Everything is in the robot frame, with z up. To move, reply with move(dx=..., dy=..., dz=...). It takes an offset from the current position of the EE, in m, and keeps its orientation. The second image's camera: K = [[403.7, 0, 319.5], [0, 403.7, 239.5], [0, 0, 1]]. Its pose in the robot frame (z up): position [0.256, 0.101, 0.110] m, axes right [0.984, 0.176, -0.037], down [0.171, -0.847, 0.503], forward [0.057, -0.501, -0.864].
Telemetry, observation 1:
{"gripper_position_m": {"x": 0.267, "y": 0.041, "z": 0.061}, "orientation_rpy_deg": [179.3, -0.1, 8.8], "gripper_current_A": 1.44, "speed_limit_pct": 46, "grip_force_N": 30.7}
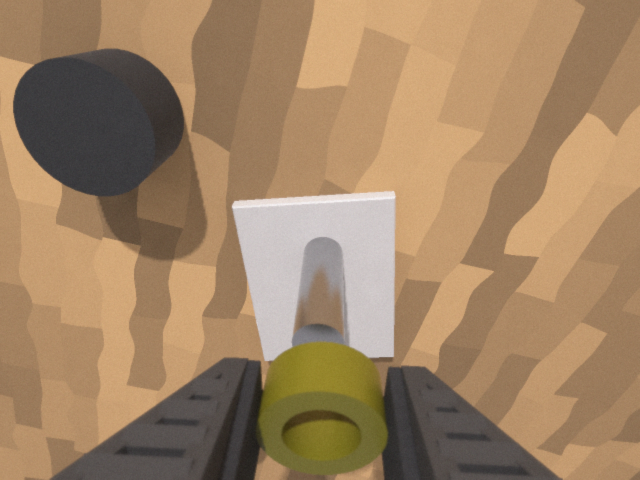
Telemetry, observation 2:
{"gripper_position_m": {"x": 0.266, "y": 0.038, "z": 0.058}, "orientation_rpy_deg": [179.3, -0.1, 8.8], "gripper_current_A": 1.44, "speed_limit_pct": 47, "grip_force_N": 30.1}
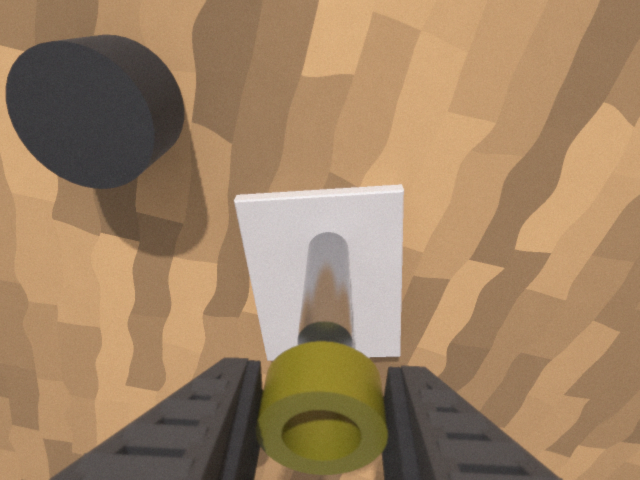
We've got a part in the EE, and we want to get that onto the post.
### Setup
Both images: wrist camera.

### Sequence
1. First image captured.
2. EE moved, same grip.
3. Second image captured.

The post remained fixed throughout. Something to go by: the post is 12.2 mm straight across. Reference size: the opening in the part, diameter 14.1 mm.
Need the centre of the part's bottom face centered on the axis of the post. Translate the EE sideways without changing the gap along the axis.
move(dx=0.000, dy=0.001, dz=0.000)
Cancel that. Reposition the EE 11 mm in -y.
move(dx=0.000, dy=-0.011, dz=0.000)
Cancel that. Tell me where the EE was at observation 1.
{"x": 0.267, "y": 0.041, "z": 0.061}
